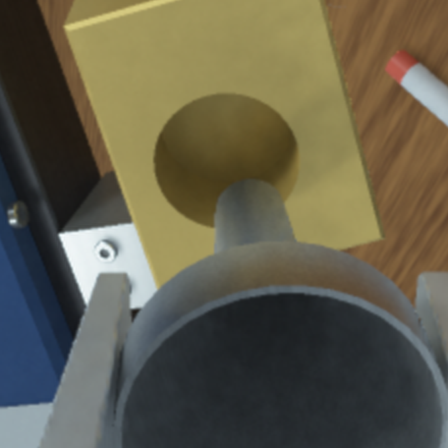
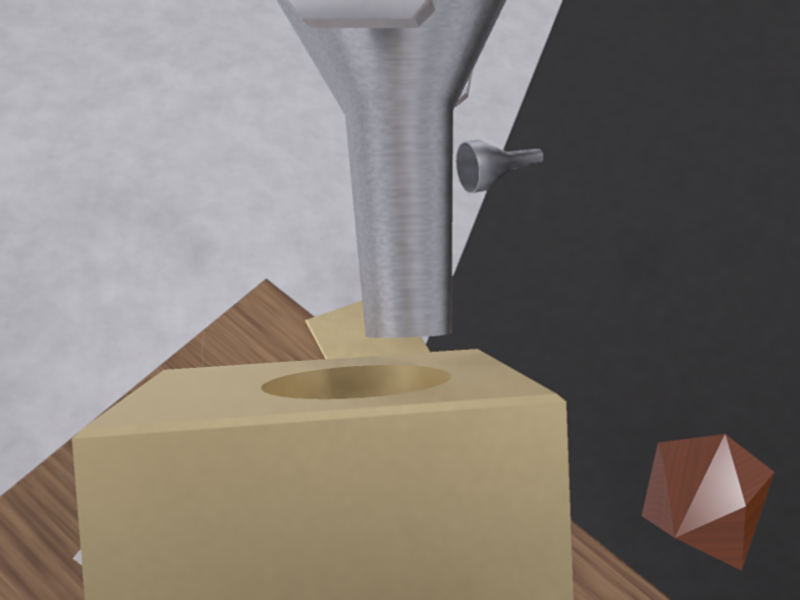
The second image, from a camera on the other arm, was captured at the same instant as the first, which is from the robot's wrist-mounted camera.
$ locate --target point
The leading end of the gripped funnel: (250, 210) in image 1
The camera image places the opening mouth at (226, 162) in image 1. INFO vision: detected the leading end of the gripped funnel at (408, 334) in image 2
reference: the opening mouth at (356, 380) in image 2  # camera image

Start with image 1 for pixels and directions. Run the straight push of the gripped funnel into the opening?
Not yet. Tilt the gripped funnel's rear end 3 degrees left, pivoting on its tip. Shift the gripped funnel 3 mm left and 6 mm closer to the camera. Then guide it straight in.
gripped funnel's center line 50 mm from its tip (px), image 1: (277, 401)
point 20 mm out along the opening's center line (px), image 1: (226, 220)
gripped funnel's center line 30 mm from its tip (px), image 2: (397, 71)
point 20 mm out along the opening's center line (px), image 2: (346, 200)
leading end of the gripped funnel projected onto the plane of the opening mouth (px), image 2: (410, 373)
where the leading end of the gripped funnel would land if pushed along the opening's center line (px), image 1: (249, 198)
